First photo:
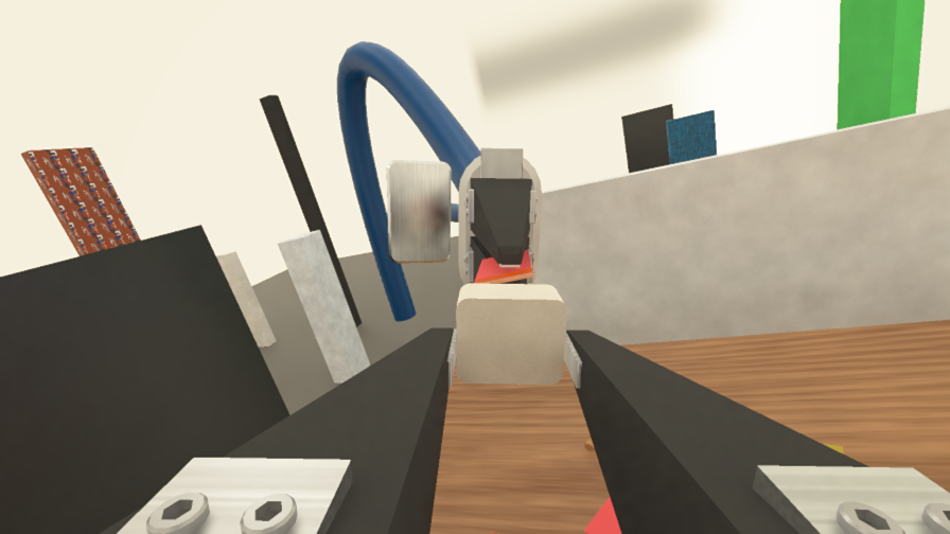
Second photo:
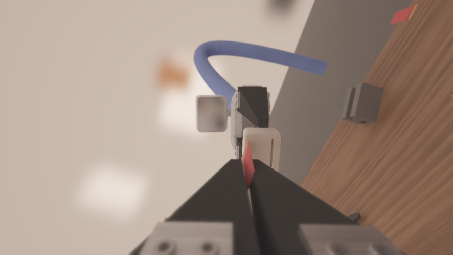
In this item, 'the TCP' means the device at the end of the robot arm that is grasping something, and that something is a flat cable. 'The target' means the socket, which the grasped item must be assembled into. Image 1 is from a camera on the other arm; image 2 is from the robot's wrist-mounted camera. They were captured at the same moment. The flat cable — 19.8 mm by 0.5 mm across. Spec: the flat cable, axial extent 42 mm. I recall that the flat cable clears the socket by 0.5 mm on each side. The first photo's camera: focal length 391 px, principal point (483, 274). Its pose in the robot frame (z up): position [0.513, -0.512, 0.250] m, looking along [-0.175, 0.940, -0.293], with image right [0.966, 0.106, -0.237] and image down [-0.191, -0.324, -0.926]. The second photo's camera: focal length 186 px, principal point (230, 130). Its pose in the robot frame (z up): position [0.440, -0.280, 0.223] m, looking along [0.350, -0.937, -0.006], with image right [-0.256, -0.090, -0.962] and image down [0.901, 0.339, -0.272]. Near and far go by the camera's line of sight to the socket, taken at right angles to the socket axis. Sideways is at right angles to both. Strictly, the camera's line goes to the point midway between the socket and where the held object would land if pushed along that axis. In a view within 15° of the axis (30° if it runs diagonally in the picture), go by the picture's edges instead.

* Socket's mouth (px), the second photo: (272, 153)
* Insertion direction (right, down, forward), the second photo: [0.01, -0.24, 0.97]
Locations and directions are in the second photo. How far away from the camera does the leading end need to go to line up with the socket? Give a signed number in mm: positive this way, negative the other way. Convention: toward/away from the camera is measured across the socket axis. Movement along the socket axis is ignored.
9
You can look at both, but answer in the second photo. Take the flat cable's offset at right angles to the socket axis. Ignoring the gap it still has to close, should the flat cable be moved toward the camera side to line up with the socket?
No
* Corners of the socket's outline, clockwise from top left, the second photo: (271, 139), (274, 139), (272, 167), (269, 167)
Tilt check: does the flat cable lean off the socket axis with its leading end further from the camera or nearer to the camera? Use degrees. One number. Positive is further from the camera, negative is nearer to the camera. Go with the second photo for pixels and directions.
-4
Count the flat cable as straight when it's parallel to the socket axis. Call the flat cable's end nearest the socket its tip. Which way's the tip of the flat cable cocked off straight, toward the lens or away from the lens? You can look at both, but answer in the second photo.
Toward
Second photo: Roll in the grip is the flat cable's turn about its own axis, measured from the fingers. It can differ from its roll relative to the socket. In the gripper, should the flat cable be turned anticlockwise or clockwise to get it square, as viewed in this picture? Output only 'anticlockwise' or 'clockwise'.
anticlockwise
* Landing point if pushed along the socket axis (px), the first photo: (502, 283)
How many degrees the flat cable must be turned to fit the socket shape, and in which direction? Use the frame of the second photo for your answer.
14° counterclockwise
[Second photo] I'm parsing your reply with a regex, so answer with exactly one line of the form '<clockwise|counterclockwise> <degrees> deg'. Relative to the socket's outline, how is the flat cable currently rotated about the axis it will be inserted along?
clockwise 14 deg
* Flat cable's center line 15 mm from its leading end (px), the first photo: (503, 270)
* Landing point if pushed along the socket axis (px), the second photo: (243, 151)
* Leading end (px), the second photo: (243, 151)
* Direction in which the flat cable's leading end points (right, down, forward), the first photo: [-0.07, 0.25, -0.96]
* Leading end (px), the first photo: (502, 282)
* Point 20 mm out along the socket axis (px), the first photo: (502, 319)
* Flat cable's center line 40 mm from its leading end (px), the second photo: (248, 186)
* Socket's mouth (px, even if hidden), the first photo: (504, 341)
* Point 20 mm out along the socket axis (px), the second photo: (278, 165)
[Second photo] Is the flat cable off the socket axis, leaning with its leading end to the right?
Yes
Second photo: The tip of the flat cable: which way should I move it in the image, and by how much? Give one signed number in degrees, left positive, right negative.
2°
